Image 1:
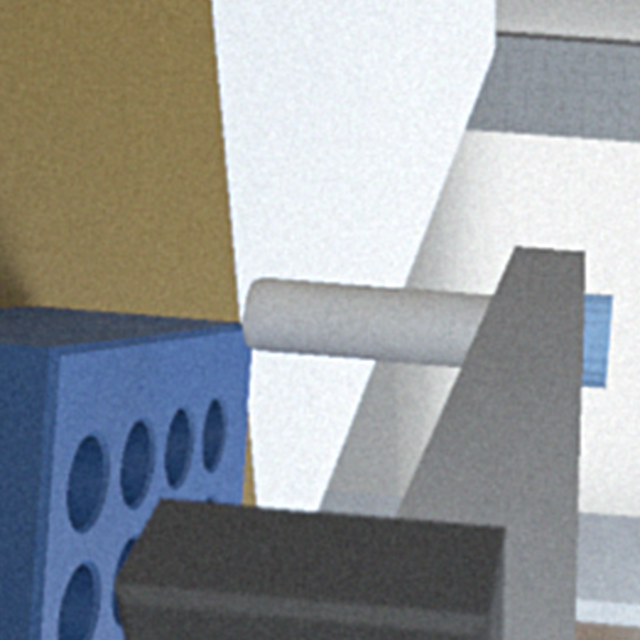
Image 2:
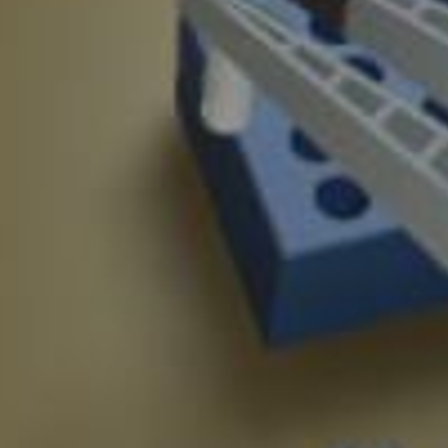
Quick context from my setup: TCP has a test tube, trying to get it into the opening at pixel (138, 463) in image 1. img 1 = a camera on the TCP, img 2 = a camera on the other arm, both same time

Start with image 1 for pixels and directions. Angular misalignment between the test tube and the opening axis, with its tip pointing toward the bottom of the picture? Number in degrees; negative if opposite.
0

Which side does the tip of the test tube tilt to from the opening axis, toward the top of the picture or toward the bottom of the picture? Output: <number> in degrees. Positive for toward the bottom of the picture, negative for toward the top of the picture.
0

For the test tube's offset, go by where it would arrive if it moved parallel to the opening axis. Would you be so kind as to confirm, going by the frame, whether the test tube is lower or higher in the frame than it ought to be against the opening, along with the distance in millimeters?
Higher, 22.9 mm
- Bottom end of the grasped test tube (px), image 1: [253, 313]
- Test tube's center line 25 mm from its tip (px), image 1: [424, 327]
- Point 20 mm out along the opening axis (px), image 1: [275, 474]
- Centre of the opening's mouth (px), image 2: [316, 140]
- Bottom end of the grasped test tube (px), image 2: [226, 116]
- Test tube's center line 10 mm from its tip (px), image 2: [229, 86]
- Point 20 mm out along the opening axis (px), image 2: [326, 84]
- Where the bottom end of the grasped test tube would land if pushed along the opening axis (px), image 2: [222, 157]
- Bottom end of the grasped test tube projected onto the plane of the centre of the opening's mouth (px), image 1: [152, 305]
